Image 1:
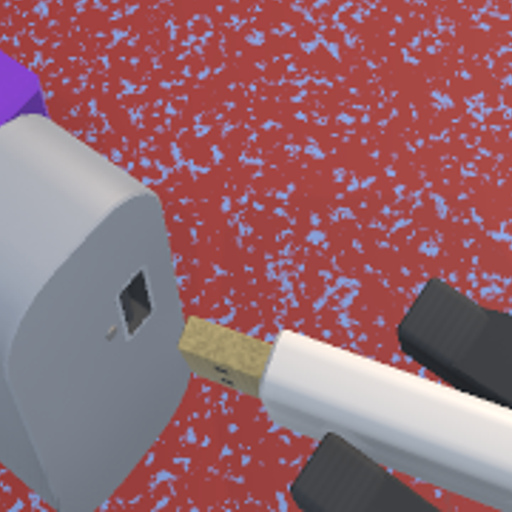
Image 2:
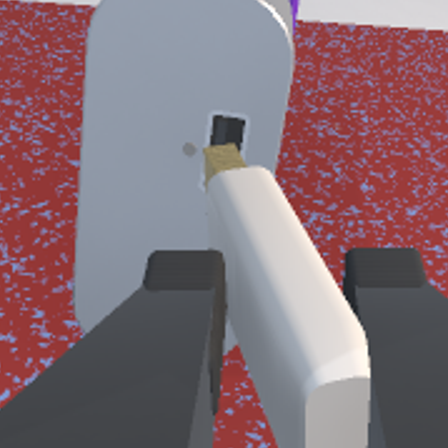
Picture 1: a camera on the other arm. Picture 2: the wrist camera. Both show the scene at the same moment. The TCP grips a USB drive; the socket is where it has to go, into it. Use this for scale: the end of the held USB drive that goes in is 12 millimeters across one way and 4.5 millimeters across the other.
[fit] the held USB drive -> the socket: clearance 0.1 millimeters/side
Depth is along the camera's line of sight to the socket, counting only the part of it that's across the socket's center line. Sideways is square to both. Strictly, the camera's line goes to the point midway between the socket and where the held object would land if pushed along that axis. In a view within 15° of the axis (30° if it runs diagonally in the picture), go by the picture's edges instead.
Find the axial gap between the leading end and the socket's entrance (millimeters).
9.5 mm
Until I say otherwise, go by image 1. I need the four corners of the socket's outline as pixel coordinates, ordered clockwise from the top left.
(142, 268), (152, 311), (129, 337), (118, 294)
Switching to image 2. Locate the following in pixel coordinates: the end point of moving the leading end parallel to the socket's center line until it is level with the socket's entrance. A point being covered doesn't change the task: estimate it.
(224, 153)
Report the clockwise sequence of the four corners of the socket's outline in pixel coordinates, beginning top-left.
(213, 114), (245, 119), (234, 191), (203, 187)
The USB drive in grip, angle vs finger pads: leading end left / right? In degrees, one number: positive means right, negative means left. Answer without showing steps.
-16
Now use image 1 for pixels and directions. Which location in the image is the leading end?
(190, 344)
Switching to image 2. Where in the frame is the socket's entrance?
(224, 154)
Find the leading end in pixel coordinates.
(220, 183)
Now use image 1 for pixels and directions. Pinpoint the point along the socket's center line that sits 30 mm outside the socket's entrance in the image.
(318, 439)
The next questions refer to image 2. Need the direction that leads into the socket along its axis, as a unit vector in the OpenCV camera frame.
[-0.02, -0.52, 0.86]
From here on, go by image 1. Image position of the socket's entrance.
(135, 303)
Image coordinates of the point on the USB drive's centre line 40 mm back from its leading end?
(492, 456)
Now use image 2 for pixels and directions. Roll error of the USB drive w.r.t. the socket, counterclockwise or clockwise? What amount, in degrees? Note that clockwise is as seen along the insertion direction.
Counterclockwise, 10°
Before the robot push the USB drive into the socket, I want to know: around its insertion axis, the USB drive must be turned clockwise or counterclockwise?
Clockwise
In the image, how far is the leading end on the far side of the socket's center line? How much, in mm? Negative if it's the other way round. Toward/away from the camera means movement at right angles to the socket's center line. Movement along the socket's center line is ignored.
0.0
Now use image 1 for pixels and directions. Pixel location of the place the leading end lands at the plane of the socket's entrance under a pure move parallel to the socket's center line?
(135, 303)
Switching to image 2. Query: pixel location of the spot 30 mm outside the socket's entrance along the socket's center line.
(211, 261)
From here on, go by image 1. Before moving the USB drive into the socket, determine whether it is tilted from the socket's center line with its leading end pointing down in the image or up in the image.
Down
